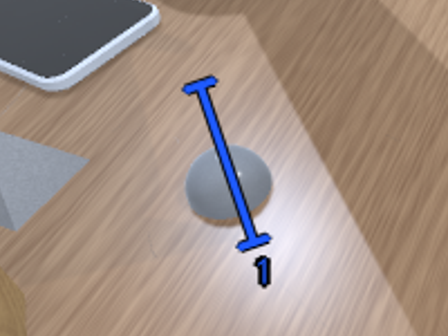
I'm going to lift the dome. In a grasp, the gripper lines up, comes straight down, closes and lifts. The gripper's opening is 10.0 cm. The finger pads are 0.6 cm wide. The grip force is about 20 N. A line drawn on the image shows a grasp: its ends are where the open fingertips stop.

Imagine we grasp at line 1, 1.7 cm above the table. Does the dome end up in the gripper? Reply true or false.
false
